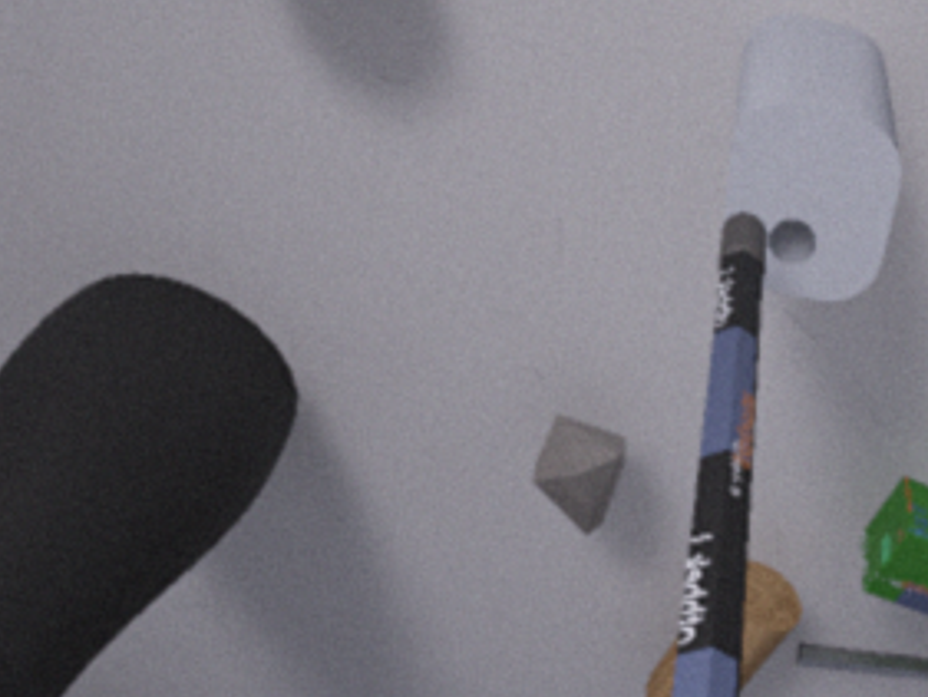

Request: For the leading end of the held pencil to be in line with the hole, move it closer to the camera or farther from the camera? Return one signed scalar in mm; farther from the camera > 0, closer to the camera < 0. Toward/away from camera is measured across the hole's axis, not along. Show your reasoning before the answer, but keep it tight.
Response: Leading end at (744, 231), hole at (792, 242)
Gap along the axis ≈ 7.9 mm
Pushed straight in, it lands at (746, 210)
Its miss has a component of 27.8 px closer to the camera
Scale that way ≈ 5.63 px/mm
Offset = 27.8 / 5.63 = 4.9 mm
Answer: 4.9
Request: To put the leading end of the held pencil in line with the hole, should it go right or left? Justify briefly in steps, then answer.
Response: Leading end at (744, 231), hole at (792, 242)
Gap along the axis ≈ 7.9 mm
Pushed straight in, it lands at (746, 210)
Its miss has a component of 47.3 px left
Scale that way ≈ 5.81 px/mm
Offset = 47.3 / 5.81 = 8.1 mm
Answer: right
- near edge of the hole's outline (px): (794, 219)
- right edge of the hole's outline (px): (816, 244)
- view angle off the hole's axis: 26°
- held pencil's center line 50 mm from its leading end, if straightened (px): (730, 408)
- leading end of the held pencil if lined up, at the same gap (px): (792, 264)
